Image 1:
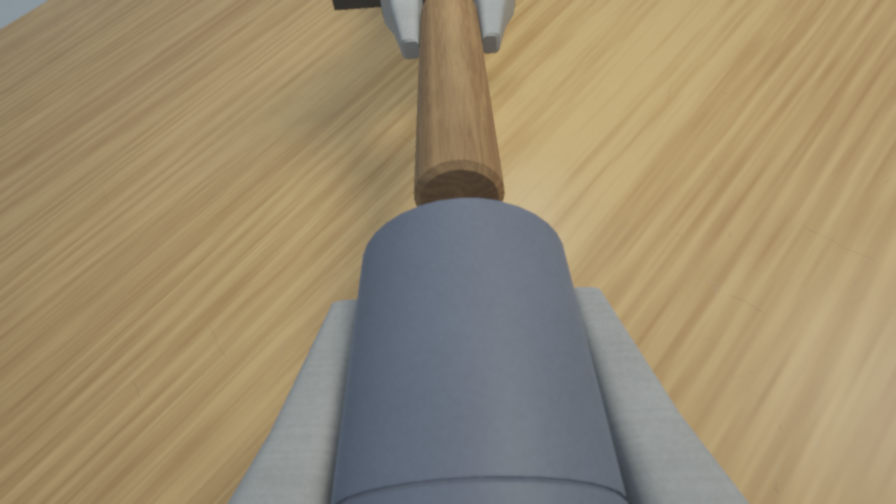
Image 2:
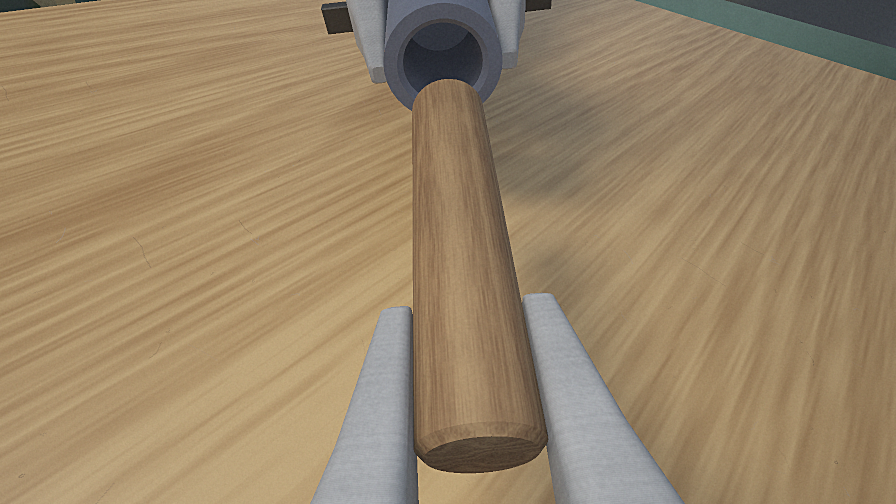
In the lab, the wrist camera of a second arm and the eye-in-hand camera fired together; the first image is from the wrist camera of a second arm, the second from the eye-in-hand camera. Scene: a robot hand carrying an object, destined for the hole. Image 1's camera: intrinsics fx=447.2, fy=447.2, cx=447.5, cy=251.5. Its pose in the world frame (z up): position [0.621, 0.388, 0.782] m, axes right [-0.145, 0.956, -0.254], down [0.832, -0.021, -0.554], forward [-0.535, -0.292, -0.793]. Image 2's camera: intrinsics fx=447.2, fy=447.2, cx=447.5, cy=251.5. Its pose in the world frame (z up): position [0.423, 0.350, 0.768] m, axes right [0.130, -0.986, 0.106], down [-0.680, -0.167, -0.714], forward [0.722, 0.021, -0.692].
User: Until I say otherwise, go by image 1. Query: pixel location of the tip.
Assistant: (459, 200)
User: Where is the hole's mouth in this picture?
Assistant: (463, 271)
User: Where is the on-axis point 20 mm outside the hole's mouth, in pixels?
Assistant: (459, 203)
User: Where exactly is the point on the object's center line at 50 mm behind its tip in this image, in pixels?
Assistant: (453, 89)
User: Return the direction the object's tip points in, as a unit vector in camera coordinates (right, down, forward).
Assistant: [0.02, 0.77, -0.64]
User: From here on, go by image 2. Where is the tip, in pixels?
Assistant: (447, 109)
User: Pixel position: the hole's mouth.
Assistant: (443, 66)
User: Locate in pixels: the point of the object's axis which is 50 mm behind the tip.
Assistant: (458, 224)
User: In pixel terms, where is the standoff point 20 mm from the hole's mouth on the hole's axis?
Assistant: (446, 97)
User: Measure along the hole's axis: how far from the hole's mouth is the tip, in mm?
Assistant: 23.3 mm
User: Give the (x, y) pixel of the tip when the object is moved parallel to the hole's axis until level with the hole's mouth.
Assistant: (443, 73)
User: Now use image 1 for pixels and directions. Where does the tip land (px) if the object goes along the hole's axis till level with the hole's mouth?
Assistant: (464, 278)
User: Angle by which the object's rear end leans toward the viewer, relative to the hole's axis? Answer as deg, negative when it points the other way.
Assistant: 0
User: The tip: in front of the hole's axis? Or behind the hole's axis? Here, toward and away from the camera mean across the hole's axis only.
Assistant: Behind
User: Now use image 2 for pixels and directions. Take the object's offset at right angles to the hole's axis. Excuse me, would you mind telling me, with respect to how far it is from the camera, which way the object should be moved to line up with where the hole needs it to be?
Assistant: Nearer the camera
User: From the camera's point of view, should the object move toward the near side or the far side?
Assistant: Toward the near side.
